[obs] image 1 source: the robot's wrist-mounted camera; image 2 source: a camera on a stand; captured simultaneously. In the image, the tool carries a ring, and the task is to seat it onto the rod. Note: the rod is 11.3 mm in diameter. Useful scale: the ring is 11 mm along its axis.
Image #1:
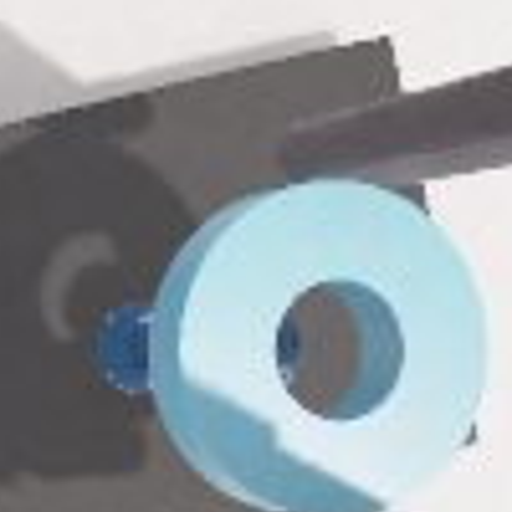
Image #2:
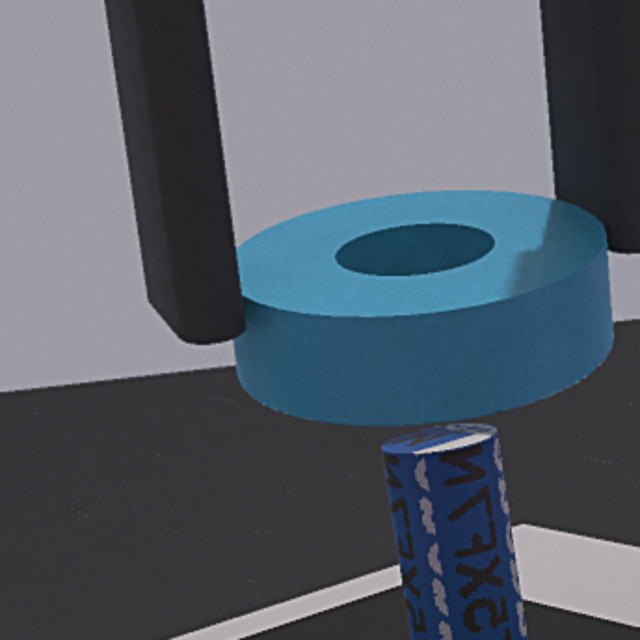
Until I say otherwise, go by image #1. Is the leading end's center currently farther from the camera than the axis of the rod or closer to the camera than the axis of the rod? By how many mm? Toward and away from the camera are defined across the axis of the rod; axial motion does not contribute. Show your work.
Image #1: leading end at (300, 350), rod at (259, 349)
Image #2: leading end at (425, 353), rod at (438, 438)
Let g be the gap along the axis, d the offset away from image #1's camera, and s the offset downward in image #1
s ≈ 0.0 mm
In image #1 it looks 4.6 mm out along the axis: 0.55 g + 0.84 d = 4.6
In image #2 it looks 8.1 mm out along the axis: 0.98 g + 0.2 d + 0.06 s = 8.1
Solving: g = 8.3 mm, d = 0.1 mm
Answer: Farther, 0.1 mm
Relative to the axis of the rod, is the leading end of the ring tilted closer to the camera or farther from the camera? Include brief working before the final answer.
If it were straight, the ring would be seen about 34° from end-on
It's seen about 24° from end-on
Its rear end leans 34 - 24 = 10° closer to the camera, so its leading end points farther from the camera
Answer: Farther
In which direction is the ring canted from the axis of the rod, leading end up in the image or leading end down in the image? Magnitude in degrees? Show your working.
Leading end at (300, 350)
10 mm back along its center line: (338, 350)
If it were straight, that would be at (354, 351)
The difference has a component of 0.7 px up in the image
At about 9.43 px/mm, that's 0.7 / 9.43 = 0.1 mm
Its rear end leans asin(0.1 / 10) = 1° that way, so its leading end points down in the image
Answer: Down, 1 deg
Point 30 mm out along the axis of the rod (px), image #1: (422, 352)
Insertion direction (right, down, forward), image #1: [-0.58, -0.01, 0.81]
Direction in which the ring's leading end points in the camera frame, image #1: [-0.42, 0.00, 0.91]
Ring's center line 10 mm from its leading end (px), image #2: (415, 254)
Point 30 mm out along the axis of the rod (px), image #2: (391, 127)
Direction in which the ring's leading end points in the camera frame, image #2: [0.09, 0.93, 0.37]
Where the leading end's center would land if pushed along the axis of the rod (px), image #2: (438, 438)
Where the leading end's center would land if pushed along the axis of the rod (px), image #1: (259, 349)
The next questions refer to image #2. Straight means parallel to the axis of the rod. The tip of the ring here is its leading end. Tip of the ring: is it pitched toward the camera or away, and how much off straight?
Away, 11°
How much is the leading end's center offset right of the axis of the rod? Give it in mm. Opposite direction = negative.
0.0
